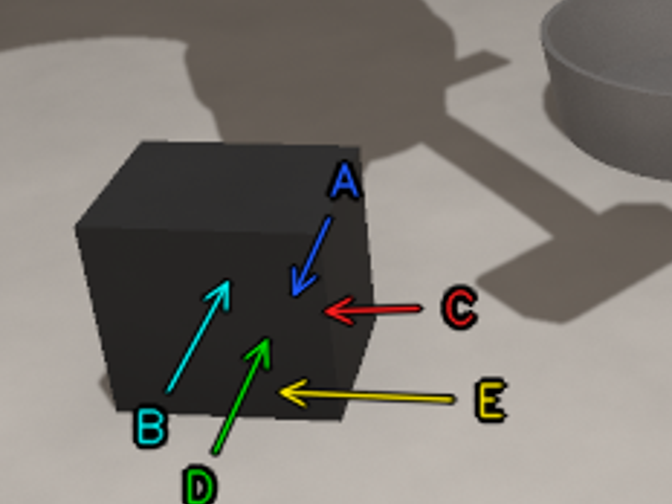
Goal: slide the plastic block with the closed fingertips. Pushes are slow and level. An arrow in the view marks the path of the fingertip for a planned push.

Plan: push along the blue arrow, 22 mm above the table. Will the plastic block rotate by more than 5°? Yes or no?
Yes
